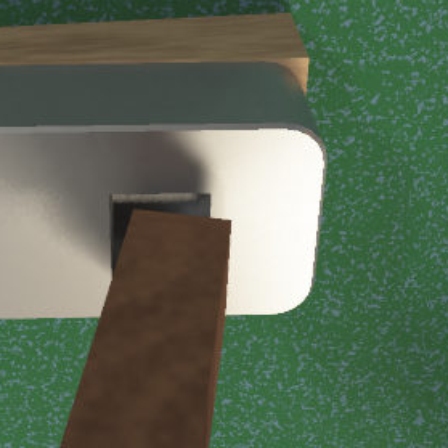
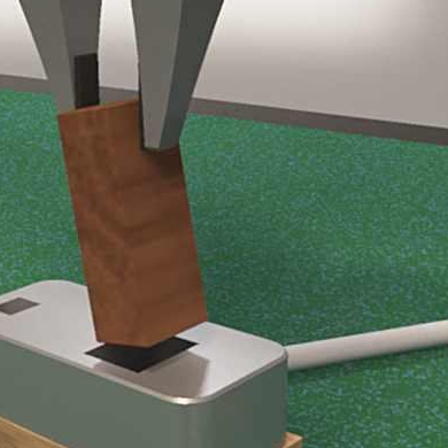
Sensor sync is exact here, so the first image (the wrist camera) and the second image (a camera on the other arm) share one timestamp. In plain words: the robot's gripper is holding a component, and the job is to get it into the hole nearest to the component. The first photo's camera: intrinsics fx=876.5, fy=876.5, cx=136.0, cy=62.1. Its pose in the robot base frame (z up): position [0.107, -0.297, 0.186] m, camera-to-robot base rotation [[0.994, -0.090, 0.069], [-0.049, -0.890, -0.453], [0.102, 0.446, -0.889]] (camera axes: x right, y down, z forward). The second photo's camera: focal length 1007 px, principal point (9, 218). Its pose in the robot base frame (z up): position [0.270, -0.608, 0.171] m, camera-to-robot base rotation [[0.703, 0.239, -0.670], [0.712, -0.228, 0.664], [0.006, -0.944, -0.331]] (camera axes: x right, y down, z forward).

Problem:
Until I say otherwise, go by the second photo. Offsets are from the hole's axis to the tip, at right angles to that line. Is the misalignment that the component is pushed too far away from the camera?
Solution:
No
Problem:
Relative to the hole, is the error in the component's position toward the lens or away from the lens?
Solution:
Toward the lens
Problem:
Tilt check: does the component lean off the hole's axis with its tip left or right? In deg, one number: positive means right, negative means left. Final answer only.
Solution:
8
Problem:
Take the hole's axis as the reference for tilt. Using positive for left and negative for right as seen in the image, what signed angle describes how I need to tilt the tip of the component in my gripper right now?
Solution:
8°
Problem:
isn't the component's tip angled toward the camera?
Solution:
yes
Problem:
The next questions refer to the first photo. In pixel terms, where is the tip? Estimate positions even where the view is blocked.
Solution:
(180, 264)
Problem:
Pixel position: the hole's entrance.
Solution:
(159, 246)
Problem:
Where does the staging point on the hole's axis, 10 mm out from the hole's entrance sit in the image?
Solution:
(161, 280)
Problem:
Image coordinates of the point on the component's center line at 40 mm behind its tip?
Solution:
(145, 432)
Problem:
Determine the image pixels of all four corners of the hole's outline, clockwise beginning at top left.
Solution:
(109, 194), (211, 193), (207, 295), (111, 296)
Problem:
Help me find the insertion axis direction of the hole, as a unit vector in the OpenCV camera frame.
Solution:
[-0.01, -0.45, 0.89]
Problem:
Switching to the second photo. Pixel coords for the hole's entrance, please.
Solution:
(141, 348)
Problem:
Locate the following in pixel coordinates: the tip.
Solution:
(152, 332)
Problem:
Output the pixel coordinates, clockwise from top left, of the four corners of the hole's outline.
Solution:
(82, 353), (144, 326), (199, 343), (138, 373)
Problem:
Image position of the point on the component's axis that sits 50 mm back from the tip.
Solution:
(121, 147)
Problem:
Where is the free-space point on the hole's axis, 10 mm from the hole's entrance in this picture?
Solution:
(140, 313)
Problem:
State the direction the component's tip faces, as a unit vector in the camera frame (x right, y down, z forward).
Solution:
[0.18, 0.98, 0.12]
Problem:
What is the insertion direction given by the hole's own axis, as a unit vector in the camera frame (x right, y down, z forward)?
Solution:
[0.05, 0.96, 0.27]
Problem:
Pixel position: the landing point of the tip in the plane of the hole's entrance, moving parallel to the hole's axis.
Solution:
(152, 351)
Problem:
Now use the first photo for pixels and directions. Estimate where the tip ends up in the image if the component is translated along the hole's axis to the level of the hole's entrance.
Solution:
(179, 245)
